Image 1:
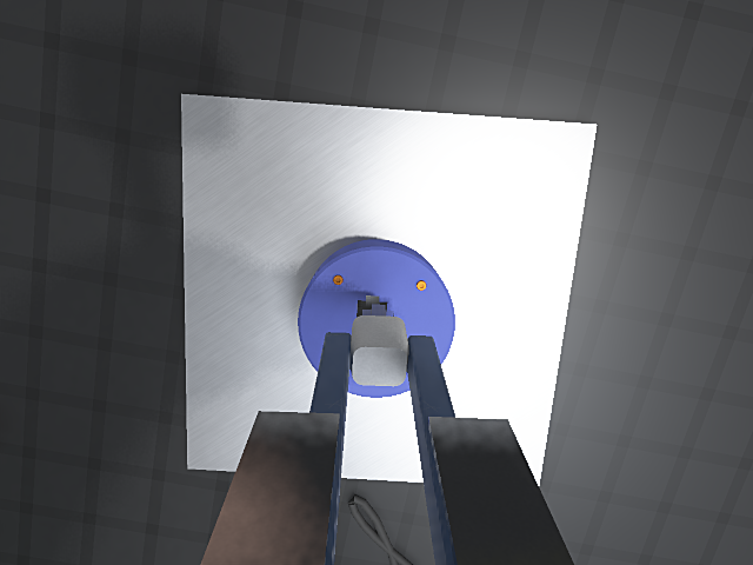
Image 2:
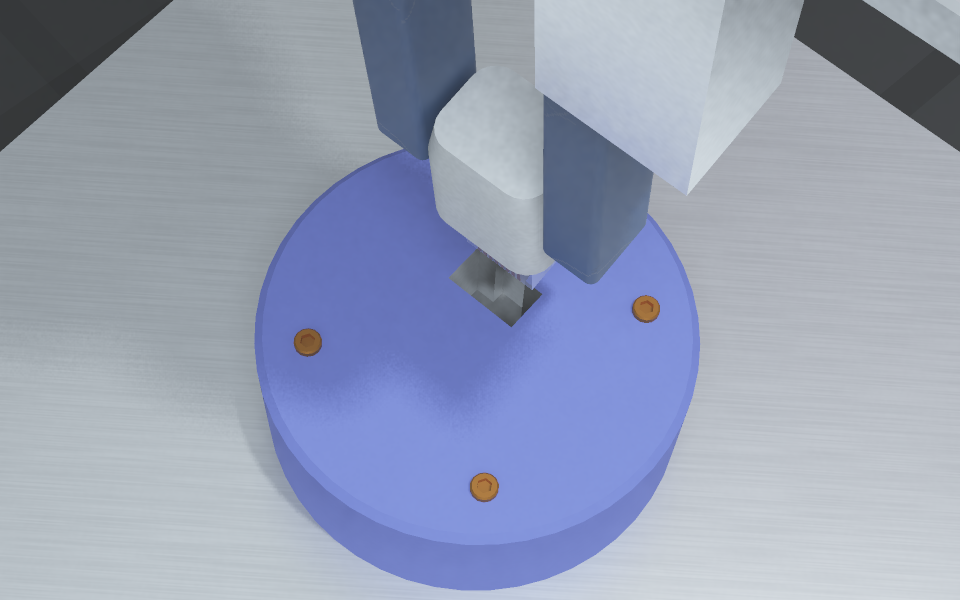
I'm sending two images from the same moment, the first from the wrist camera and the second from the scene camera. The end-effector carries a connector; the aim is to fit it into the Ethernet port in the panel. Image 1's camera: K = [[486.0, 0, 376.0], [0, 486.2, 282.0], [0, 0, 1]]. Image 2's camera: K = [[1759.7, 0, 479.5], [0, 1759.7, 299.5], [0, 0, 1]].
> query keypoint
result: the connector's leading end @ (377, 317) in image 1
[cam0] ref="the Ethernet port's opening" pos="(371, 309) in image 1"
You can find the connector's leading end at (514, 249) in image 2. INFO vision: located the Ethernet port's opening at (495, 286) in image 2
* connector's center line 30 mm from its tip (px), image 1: (379, 354)
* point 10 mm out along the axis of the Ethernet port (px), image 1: (371, 316)
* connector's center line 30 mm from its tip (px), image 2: (510, 159)
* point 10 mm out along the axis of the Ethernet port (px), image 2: (497, 255)
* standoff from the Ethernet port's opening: 1.36 cm
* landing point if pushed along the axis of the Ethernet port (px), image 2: (510, 291)
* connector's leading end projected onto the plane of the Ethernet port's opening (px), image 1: (377, 308)
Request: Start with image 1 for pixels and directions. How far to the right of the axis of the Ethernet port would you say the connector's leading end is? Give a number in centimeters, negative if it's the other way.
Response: +0.22
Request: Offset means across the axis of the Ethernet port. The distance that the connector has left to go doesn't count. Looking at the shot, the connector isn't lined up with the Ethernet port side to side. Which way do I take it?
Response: Left
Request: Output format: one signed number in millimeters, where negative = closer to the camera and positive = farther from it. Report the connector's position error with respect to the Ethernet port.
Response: -0.6
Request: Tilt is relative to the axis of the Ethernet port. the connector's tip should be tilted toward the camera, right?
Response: no
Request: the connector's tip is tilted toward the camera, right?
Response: yes
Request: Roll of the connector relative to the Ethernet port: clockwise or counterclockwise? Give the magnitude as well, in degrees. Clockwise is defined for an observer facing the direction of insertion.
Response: counterclockwise, 1 deg
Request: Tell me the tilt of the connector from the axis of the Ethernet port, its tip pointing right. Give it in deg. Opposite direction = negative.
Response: 0
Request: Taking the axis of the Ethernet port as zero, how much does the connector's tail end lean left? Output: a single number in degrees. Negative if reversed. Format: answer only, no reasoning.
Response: 0
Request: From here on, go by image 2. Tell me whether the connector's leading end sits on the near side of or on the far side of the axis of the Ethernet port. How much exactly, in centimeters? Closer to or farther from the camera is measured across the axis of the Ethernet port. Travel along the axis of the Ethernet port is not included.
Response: near side, 0.06 cm
